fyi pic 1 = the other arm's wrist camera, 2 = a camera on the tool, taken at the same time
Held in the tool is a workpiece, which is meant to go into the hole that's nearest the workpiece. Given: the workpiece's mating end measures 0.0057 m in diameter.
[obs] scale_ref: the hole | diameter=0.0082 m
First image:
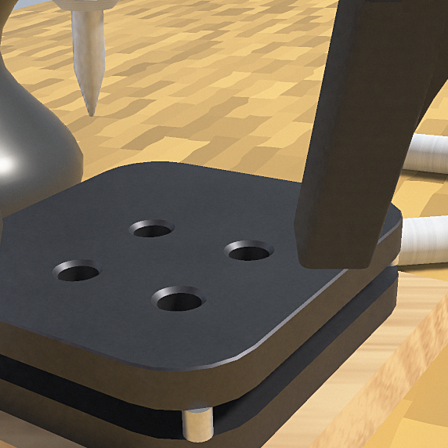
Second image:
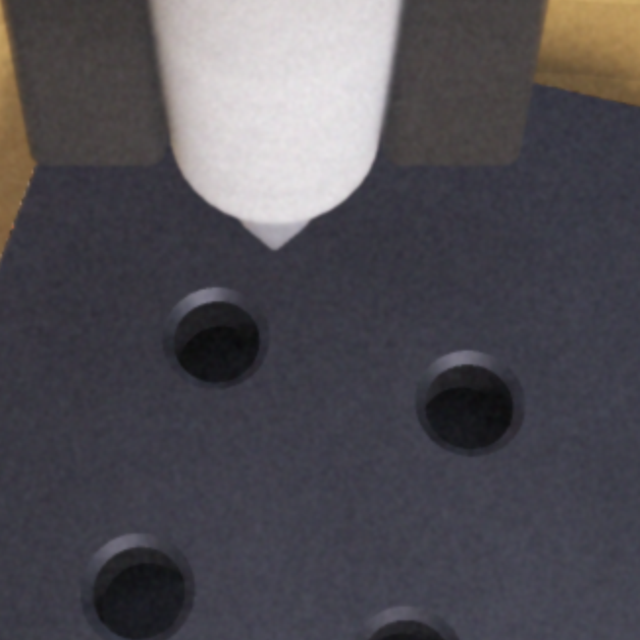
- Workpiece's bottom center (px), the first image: (91, 115)
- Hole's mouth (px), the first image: (77, 270)
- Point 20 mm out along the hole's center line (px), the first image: (66, 173)
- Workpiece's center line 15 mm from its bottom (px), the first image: (88, 32)
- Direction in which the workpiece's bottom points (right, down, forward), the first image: [0.01, 0.89, 0.45]
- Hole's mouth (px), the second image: (216, 337)
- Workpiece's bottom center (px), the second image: (274, 244)
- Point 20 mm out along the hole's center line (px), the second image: (202, 253)
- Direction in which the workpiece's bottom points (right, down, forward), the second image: [0.00, 0.37, 0.93]
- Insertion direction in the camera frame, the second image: [0.02, 0.41, 0.91]
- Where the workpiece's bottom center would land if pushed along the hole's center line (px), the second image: (281, 369)
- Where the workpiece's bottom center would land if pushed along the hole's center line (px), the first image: (105, 259)
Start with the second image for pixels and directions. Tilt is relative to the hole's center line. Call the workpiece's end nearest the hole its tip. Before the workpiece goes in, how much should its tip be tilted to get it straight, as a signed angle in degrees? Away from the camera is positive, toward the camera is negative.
-3°
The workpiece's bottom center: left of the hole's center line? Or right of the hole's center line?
Right
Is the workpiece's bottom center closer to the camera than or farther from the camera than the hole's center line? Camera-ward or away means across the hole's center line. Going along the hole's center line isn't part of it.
Closer
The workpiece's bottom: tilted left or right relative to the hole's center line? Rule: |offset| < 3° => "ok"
ok
